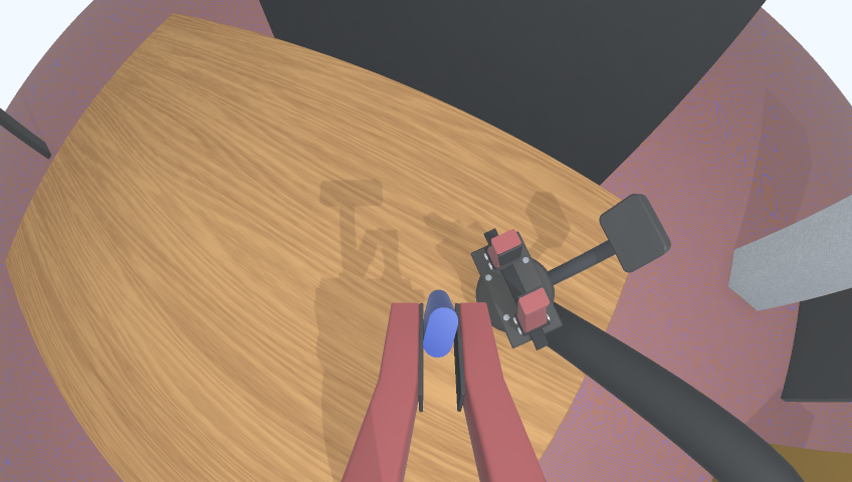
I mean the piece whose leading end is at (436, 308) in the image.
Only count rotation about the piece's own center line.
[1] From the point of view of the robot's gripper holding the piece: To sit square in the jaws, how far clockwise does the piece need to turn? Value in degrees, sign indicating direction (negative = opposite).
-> -14
